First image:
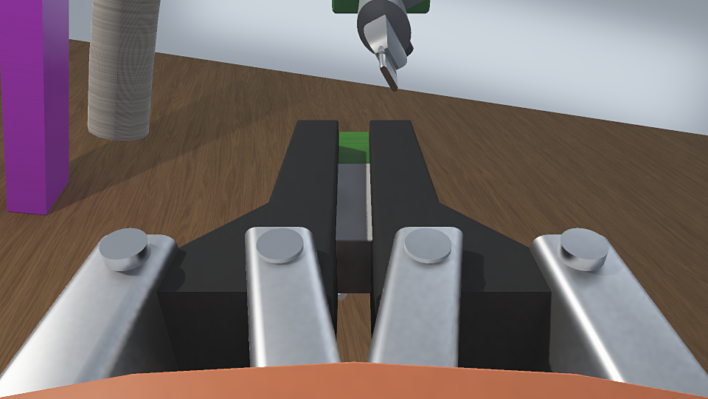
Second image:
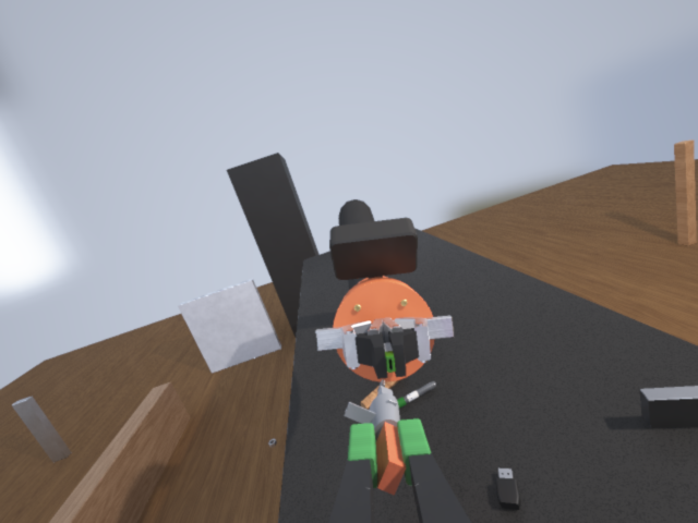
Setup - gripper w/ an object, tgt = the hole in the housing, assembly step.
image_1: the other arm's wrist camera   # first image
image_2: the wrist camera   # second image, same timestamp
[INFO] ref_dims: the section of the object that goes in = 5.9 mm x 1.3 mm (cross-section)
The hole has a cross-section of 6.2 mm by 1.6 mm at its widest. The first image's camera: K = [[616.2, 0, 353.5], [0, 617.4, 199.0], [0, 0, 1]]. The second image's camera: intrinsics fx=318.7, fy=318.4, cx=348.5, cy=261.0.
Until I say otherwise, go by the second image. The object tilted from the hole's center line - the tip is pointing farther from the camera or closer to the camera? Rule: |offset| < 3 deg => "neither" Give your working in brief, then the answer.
If it were straight, the object would be seen about 24° from end-on
It's seen about 23° from end-on
Its rear end leans 24 - 23 = 1° closer to the camera, so its tip points farther from the camera
Answer: neither
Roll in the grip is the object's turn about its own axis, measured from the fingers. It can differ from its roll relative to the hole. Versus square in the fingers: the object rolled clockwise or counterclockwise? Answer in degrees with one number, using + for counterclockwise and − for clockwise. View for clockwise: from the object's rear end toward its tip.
-29
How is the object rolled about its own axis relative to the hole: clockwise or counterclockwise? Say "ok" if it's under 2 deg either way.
Clockwise
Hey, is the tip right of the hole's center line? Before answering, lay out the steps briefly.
Tip at x=380, y=385, hole at x=390, y=364
Gap along the axis ≈ 24.7 mm
Pushed straight in, it lands at x=378, y=365
Its miss has a component of 12.1 px left
Scale that way ≈ 1.89 px/mm
Offset = 12.1 / 1.89 = 6.4 mm
Answer: No
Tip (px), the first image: x=389, y=79
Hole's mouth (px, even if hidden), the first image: x=353, y=155
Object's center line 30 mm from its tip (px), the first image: x=382, y=15
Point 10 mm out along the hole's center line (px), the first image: x=353, y=121
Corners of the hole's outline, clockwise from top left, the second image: x=388, y=358, x=391, y=358, x=392, y=370, x=389, y=370
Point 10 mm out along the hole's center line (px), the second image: x=392, y=371
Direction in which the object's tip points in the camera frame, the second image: [0.05, -0.03, 1.00]
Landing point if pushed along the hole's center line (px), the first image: x=396, y=155
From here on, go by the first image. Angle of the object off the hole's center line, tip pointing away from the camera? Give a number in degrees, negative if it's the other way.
0
